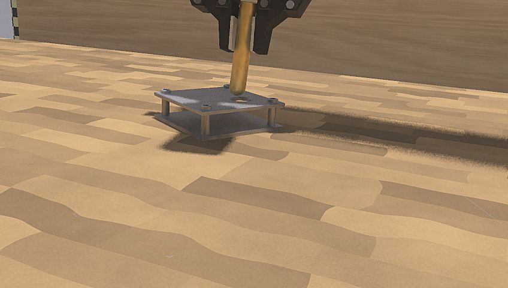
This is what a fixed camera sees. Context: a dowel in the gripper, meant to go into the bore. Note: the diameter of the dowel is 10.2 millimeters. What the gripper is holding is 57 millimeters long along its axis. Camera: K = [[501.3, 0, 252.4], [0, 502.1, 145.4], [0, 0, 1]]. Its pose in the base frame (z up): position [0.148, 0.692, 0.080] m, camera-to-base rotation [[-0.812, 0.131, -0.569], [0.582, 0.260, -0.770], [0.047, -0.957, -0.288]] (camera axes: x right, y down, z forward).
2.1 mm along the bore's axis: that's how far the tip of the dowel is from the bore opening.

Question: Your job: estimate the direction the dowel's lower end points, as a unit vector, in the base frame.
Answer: [0.04, -0.11, -0.99]
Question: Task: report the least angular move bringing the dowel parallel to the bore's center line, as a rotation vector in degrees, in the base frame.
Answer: [6, 2, 0]
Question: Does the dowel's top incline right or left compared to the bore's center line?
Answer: right
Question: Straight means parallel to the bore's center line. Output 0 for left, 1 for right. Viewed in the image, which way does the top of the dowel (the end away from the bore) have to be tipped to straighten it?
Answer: 0
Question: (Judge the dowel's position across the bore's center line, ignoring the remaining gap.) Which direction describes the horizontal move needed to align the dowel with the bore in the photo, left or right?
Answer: Right
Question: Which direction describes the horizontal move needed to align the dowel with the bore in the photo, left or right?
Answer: Right
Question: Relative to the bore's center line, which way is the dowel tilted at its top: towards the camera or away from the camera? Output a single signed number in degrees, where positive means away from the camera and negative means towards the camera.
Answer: -4
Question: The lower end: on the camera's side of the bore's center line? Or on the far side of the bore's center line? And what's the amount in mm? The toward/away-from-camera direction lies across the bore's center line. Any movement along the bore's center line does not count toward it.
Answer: Hard to tell from this view: somewhere between 8.0 mm to the camera's side and 5.0 mm to the far side. A closer look or another angle would help.
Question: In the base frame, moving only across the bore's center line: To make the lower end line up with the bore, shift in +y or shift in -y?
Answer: +y
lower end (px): x=236, y=95
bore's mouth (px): x=241, y=99
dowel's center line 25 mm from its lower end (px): x=241, y=55
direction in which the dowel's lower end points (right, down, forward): [-0.14, 0.93, 0.35]
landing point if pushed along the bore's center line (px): x=236, y=98
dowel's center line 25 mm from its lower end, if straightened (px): x=238, y=55
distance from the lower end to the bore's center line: 3.4 mm
